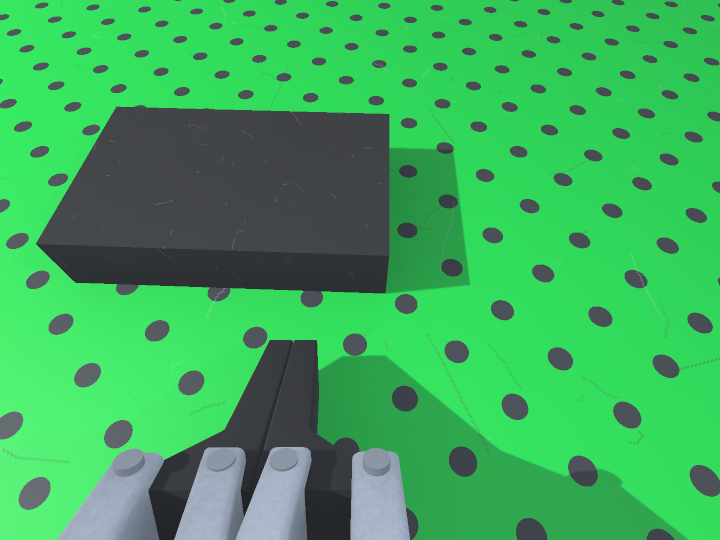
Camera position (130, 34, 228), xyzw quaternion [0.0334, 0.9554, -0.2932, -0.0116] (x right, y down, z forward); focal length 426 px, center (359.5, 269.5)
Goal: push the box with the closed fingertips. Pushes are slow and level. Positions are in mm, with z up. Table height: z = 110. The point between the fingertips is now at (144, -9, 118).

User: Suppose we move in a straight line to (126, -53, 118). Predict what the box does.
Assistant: It slides, and turns counterclockwise by about 15° (seen from above).

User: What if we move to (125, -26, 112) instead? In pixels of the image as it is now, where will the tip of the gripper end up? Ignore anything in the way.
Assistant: (360, 317)

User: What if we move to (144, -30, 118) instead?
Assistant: (295, 302)

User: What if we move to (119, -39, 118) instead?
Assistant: (378, 271)

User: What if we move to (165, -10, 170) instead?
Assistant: (130, 257)
